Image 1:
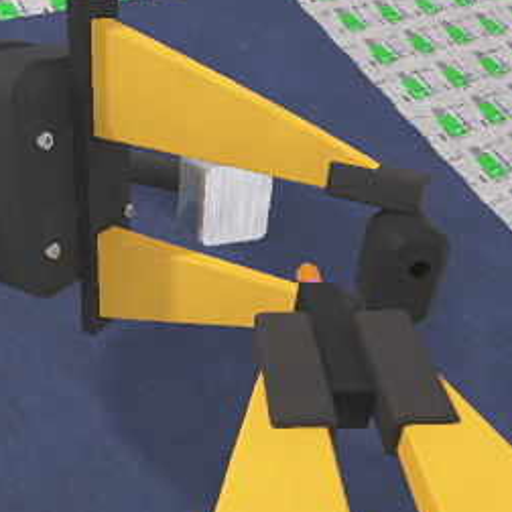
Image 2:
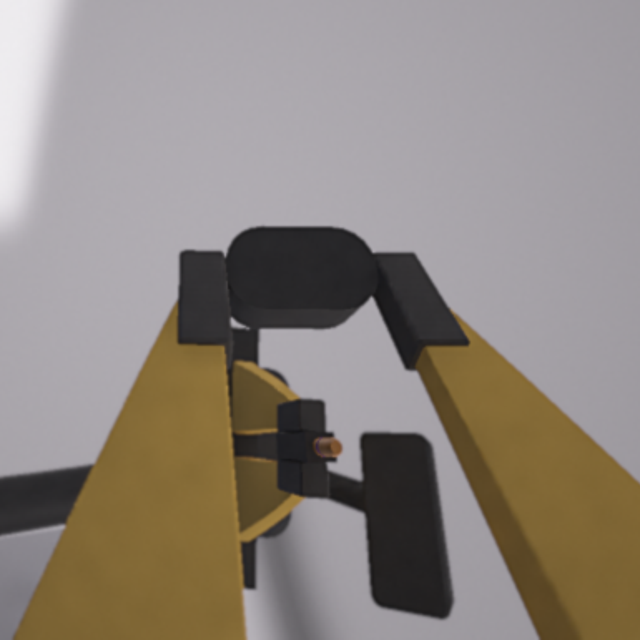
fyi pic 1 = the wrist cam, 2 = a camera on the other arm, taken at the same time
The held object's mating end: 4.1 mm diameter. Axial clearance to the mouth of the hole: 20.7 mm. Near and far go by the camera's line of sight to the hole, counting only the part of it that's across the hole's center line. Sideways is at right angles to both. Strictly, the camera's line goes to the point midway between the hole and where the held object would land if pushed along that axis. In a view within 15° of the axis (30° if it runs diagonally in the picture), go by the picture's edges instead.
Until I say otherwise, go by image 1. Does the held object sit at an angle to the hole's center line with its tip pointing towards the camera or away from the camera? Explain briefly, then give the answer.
Tip at (306, 269)
30 mm back along its center line: (338, 378)
If it were straight, that would be at (333, 363)
The difference has a component of 17.3 px away from the camera
At about 5.3 px/mm, that's 17.3 / 5.3 = 3.3 mm
Its tail end leans asin(3.3 / 30) = 6° that way, so its tip points towards the camera
Final answer: towards
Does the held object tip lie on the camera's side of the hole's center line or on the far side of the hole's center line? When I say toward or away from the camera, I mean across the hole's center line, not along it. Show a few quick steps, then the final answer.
Image 1: tip at (306, 269), hole at (419, 270)
Image 2: tip at (336, 447), hole at (305, 288)
Let g be the gap along the axis, d the offset away from image 1's camera, and s the offset to the right in image 1
s ≈ -21.1 mm
In image 1 it looks -11.2 mm out along the axis: 0.55 g + 0.83 d + 0.11 s = -11.2
In image 2 it looks 25.7 mm across the axis (right is positive): -1.0 d - 0.05 s = 25.7
Solving: g = 21.0 mm, d = -24.6 mm
Final answer: camera's side
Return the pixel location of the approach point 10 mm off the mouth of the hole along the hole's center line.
(433, 291)
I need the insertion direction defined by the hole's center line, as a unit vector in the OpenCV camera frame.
[0.00, -0.50, 0.87]
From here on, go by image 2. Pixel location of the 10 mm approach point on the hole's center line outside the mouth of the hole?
(295, 302)
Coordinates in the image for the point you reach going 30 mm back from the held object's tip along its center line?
(295, 446)
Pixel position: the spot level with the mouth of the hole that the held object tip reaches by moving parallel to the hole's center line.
(367, 442)
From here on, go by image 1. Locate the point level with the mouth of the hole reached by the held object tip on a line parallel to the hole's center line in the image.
(293, 226)
